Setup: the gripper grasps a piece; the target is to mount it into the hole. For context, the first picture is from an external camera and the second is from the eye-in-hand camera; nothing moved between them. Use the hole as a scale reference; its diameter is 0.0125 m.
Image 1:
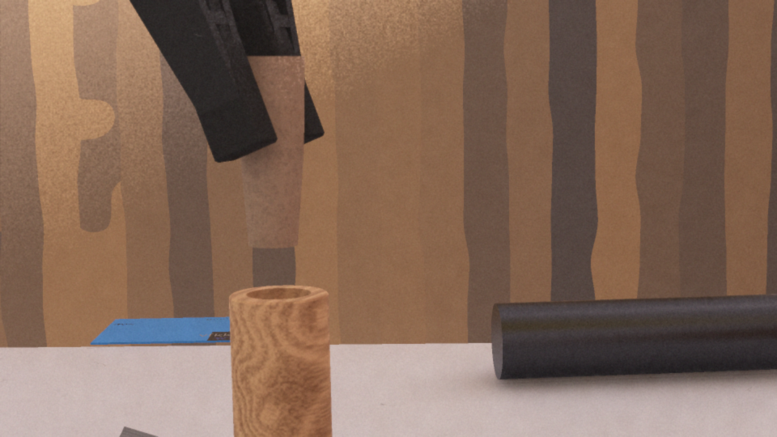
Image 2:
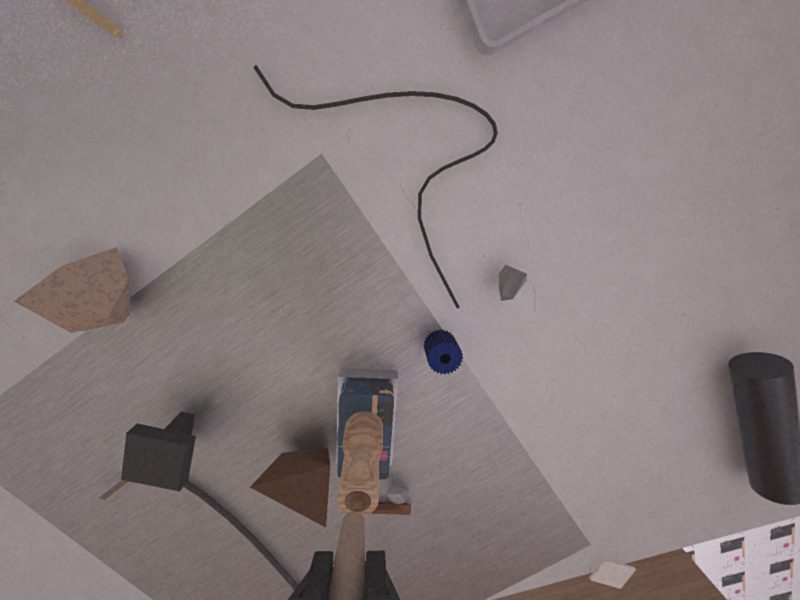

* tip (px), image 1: (273, 244)
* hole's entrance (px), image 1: (278, 293)
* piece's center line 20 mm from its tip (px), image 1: (271, 139)
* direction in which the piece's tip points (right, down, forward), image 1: [0.00, 0.99, 0.12]
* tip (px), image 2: (353, 520)
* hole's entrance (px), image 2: (357, 501)
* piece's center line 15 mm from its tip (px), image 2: (350, 555)
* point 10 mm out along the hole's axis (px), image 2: (356, 521)
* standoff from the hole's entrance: 10 mm
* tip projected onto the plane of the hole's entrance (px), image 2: (355, 501)
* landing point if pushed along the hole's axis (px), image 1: (274, 294)
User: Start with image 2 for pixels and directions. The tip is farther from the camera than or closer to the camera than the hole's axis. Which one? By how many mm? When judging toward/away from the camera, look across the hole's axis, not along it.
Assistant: 0 mm
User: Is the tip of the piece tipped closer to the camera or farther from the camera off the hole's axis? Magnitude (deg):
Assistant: 1° closer
